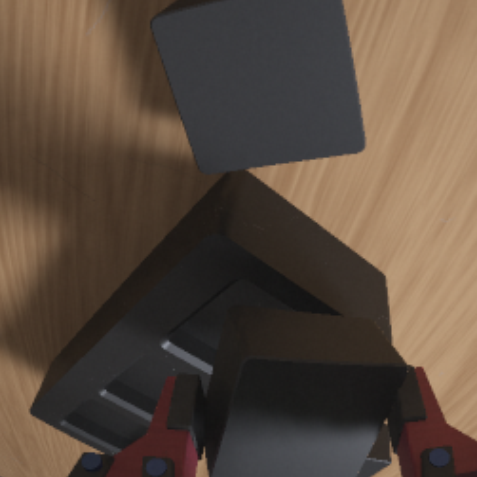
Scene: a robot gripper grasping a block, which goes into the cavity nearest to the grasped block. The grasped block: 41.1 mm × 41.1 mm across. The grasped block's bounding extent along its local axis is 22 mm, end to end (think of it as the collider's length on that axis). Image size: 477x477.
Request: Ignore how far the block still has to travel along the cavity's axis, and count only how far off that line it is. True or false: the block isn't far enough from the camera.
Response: True

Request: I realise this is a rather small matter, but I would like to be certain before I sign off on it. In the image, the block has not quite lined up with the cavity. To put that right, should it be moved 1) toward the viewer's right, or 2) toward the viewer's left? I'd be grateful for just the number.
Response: 2

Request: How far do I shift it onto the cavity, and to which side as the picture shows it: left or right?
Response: 10.1 mm to the left

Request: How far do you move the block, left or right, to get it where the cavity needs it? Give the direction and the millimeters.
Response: 10.1 mm left

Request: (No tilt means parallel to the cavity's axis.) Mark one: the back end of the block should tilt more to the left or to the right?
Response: left

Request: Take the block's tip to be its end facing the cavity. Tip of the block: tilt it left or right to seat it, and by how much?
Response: Right by 17°

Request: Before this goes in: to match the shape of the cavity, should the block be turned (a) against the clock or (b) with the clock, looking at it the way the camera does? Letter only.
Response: b

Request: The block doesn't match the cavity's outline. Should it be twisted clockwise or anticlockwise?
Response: clockwise

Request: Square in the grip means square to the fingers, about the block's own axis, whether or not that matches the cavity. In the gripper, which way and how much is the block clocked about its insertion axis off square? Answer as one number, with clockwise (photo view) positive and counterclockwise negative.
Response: 18°

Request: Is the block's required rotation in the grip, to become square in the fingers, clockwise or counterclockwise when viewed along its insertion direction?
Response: Counterclockwise

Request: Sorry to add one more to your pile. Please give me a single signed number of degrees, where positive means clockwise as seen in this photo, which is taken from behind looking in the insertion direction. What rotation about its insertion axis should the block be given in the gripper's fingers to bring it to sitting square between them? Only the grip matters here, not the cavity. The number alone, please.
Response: -18

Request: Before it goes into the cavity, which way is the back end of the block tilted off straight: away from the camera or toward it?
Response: The back end is tilted 19° toward the camera.

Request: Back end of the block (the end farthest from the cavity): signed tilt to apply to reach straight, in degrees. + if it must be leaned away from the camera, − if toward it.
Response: 19°
